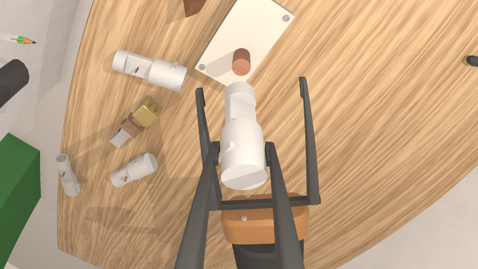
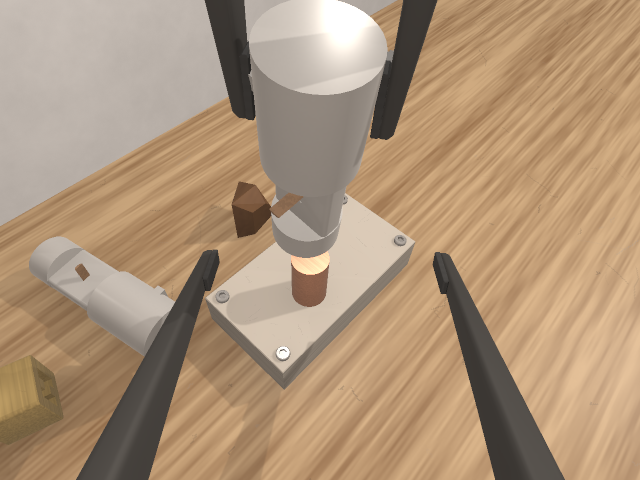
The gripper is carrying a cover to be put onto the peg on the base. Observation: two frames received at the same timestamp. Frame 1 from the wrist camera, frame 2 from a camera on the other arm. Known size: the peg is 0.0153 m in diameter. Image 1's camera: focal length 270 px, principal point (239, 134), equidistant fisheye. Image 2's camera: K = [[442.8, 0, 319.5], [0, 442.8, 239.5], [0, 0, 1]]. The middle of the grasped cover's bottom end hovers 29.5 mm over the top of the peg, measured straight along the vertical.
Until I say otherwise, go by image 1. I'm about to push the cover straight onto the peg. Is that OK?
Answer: No. Swing the cover's rear end 4° left and 10° to the near side, pivoting on its leading end. Move the cover 8 mm to the near side. Then push it straight on.
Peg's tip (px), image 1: (241, 67)
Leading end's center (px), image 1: (239, 93)
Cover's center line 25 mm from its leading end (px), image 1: (240, 116)
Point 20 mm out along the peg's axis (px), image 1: (240, 77)
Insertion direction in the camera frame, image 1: [0.02, -0.61, 0.80]
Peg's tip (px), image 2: (310, 258)
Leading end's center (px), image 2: (305, 228)
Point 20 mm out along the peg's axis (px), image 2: (311, 227)
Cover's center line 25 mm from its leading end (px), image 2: (308, 186)
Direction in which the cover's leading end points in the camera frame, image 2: [-0.06, 0.44, 0.89]
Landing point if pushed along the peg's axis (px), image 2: (304, 275)
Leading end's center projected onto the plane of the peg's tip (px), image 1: (240, 76)
